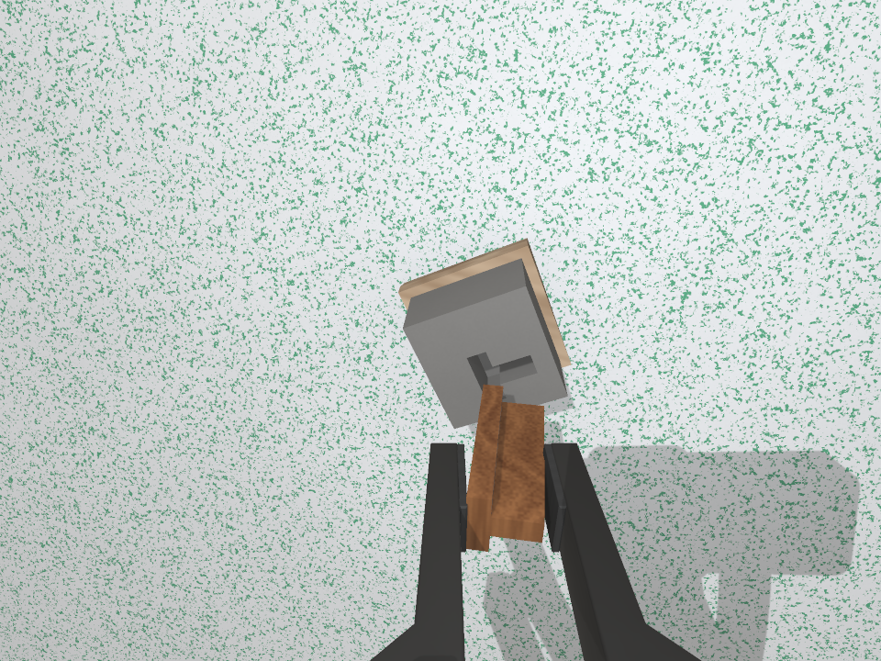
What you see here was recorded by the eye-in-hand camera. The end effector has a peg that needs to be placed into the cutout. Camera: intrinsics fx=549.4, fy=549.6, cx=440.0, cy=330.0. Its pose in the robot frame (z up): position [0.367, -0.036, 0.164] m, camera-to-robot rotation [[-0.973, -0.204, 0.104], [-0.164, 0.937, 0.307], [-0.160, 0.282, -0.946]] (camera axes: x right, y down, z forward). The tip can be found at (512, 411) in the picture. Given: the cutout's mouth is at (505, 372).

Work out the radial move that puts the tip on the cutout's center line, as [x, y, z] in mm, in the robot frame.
[2.5, -4.9, 1.3]
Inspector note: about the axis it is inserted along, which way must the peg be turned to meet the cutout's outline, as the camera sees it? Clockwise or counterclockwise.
counterclockwise
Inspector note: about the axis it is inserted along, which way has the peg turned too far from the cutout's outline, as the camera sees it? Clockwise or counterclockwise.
clockwise
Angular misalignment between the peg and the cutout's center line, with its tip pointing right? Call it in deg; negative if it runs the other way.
5
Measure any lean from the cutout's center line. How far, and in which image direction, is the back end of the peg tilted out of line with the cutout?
5° to the left
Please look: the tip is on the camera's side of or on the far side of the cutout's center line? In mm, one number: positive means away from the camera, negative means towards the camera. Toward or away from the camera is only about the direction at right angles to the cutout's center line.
5
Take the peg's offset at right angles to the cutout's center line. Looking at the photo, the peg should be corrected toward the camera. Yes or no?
Yes
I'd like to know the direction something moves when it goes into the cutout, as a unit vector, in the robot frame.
[0.12, -0.20, -0.97]
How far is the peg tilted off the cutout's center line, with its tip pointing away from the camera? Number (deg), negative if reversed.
-1
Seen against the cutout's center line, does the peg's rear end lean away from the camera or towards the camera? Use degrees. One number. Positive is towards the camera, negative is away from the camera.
-1
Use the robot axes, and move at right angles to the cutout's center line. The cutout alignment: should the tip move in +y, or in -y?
-y
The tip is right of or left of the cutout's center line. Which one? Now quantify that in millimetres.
right, 1 mm
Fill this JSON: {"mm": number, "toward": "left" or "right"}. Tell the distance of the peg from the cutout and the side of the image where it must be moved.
{"mm": 1, "toward": "left"}
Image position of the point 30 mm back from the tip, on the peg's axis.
(506, 499)
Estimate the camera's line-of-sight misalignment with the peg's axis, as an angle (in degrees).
39°
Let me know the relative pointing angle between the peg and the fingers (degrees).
9°
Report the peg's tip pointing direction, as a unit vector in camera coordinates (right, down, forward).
[0.16, -0.51, 0.84]
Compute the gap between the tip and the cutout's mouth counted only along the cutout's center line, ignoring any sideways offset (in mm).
10 mm
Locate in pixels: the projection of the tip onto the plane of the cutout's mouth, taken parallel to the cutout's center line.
(510, 388)
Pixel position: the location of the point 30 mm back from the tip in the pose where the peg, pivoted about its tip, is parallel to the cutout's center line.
(518, 497)
